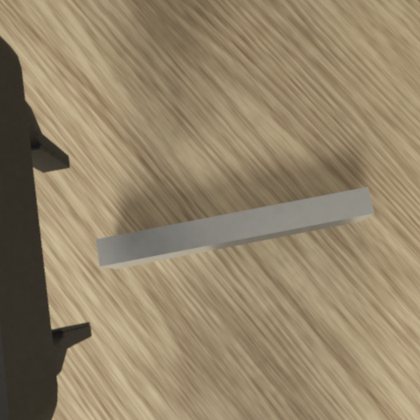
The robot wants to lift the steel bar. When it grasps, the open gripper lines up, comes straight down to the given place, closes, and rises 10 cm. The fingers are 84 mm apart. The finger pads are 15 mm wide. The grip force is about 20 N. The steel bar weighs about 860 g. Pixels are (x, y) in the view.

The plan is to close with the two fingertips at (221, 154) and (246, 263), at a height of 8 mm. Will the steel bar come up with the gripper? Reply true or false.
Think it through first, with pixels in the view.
Way in: clear.
The fingers overlap it by 23 mm from their tips.
Width at the pads: 18 mm
Once gripped, the pads press on it head-on.
Weight: about 860 g
Center of mass: (236, 229), 1 mm horizontally from the middle of where it's gripped
The pads can hold that.
Answer: true
